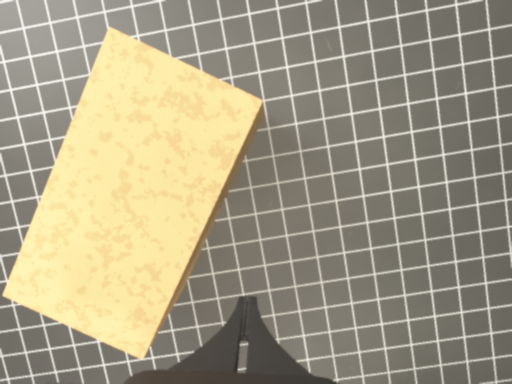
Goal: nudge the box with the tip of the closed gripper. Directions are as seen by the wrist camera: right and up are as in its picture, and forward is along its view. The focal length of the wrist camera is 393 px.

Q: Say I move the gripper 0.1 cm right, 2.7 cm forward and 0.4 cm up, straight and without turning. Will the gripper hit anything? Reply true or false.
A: false
